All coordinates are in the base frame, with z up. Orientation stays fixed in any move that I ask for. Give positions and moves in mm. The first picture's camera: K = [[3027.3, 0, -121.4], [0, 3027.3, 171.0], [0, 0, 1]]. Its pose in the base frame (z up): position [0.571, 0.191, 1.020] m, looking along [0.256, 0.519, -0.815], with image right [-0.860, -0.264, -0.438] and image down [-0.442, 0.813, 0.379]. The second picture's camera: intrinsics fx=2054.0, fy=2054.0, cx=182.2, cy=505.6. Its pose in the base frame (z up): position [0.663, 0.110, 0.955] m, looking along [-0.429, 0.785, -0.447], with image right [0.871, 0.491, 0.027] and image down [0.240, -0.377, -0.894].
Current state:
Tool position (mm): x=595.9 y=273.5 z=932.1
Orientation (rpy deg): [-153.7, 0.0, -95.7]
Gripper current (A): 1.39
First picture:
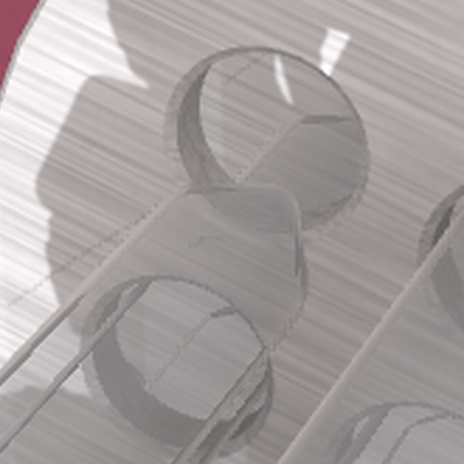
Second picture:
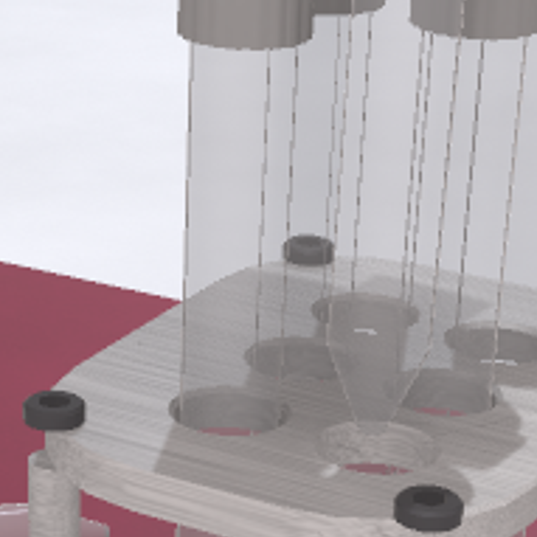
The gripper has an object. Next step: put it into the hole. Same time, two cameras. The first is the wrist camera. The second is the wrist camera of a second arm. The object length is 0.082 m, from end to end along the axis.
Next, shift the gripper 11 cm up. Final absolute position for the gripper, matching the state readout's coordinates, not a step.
x=595.9 y=273.5 z=1042.1
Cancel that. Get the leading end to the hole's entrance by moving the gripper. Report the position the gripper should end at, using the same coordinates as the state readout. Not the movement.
x=597.7 y=270.8 z=931.9
